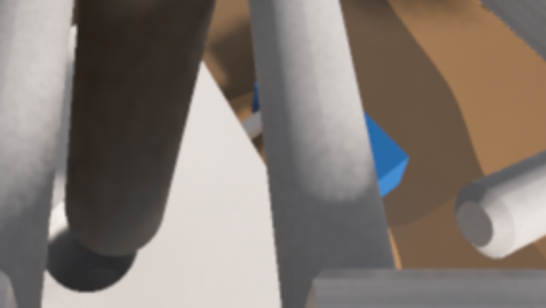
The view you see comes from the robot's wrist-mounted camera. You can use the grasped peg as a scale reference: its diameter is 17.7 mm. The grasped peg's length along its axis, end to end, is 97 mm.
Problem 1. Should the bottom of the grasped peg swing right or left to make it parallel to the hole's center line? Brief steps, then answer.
Bottom at (113, 209)
50 mm back along its center line: (140, 35)
If it were straight, that would be at (99, 34)
The difference has a component of 40.9 px right
At about 7.39 px/mm, that's 40.9 / 7.39 = 5.5 mm
Its back end leans asin(5.5 / 50) = 6° that way, so its bottom points left
Answer: Right
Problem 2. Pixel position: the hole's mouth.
(89, 240)
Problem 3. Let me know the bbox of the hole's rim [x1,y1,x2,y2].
[40, 191, 139, 293]
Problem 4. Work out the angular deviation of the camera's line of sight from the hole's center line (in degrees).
24
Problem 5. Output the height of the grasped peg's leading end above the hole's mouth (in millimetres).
9.4
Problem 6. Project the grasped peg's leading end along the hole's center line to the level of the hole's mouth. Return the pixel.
(115, 233)
